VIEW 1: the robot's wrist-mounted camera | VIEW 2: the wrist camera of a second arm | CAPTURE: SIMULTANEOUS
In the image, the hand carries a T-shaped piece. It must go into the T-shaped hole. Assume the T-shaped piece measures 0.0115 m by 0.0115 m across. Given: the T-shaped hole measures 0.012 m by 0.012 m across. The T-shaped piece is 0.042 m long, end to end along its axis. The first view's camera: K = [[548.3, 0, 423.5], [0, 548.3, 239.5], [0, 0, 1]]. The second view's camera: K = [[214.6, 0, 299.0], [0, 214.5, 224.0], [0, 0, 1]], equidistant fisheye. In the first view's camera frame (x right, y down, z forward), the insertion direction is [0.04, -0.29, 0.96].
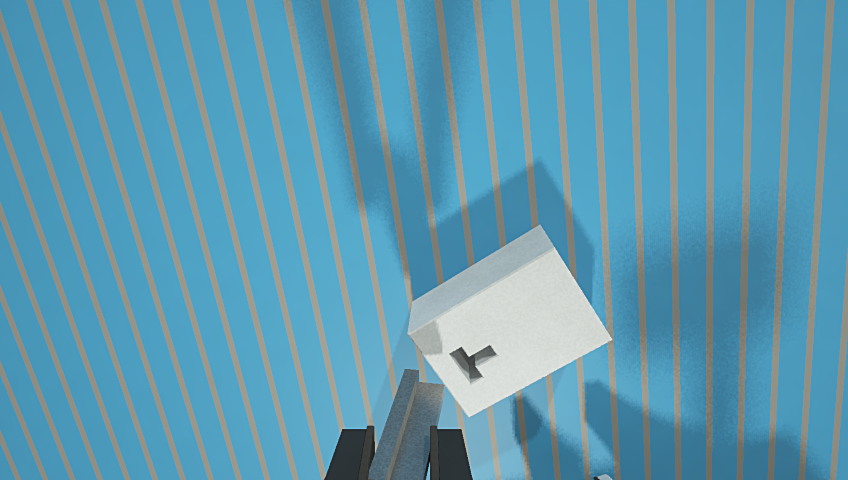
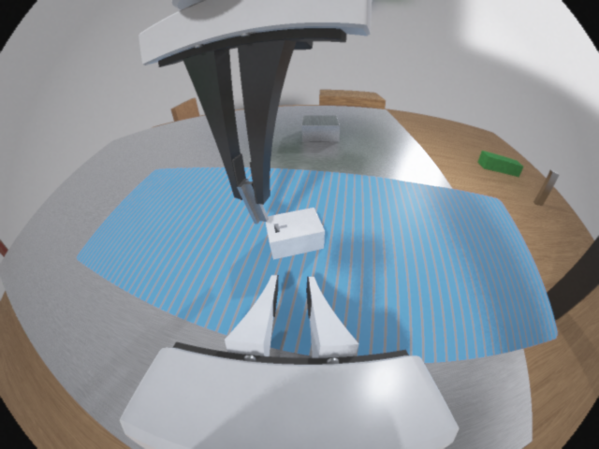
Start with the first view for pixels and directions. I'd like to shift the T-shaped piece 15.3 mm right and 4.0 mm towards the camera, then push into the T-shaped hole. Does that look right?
Not yet. Swing the T-shaped piece's back end 7° right and 4° towards the camera, pivoting on its leading end. Twist it 34° counterclockwise, as seen from its back end. Then make that move, and push it straight in.
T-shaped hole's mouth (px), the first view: [476, 360]
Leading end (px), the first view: [424, 387]
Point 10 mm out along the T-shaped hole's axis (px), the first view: [478, 377]
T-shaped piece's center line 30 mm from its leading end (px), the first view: [403, 463]
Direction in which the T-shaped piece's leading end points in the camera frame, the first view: [0.17, -0.35, 0.92]
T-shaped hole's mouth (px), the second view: [280, 226]
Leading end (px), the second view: [262, 219]
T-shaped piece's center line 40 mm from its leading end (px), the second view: [247, 184]
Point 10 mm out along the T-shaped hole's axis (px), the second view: [279, 218]
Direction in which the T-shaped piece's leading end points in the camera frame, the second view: [0.20, 0.68, 0.71]
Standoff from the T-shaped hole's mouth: 8.7 mm
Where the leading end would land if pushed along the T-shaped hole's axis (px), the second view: [264, 226]
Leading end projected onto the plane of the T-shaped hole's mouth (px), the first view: [425, 371]

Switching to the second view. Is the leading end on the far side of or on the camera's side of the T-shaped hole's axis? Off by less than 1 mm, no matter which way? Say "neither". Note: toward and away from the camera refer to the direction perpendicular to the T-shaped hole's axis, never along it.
Far side

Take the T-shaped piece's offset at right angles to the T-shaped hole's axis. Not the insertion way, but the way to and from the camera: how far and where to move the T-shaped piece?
4.6 mm closer to the camera
